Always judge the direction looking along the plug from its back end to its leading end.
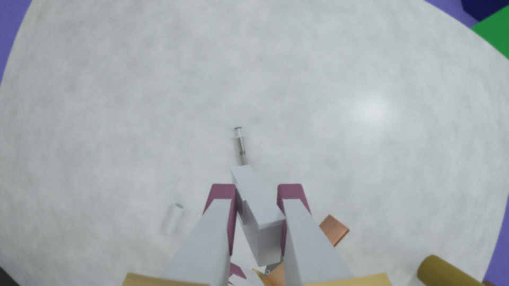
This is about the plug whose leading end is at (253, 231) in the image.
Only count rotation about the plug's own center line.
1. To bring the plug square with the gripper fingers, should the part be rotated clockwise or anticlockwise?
Clockwise
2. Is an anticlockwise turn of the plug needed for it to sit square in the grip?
No
